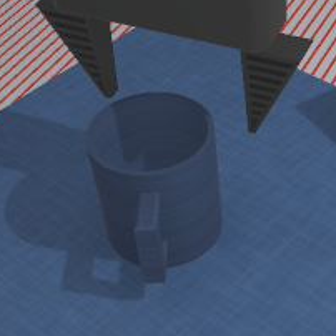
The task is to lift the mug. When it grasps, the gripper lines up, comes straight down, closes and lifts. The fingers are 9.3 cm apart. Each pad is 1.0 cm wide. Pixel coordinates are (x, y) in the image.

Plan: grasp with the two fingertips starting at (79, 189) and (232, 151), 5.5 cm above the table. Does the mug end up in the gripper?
Yes.
